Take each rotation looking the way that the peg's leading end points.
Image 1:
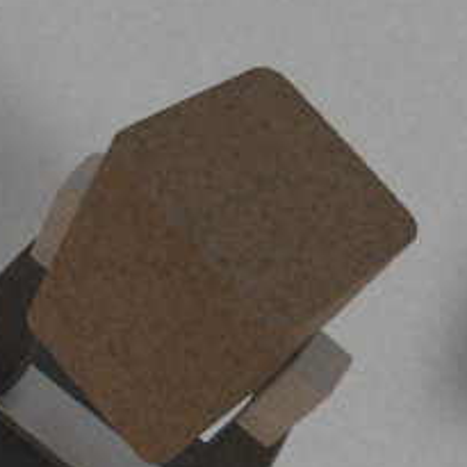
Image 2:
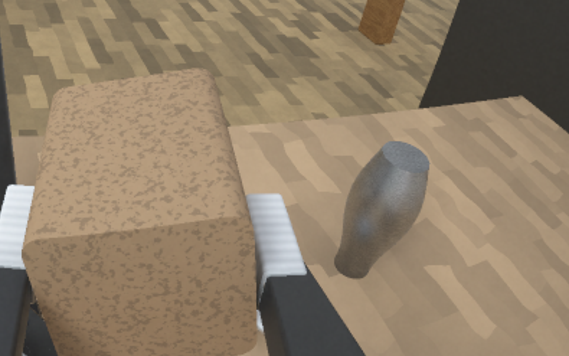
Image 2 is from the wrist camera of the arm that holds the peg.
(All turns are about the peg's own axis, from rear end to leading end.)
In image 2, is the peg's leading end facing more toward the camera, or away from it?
away

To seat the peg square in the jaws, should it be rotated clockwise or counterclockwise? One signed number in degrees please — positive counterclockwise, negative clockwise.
-12

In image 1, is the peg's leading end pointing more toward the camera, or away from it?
toward
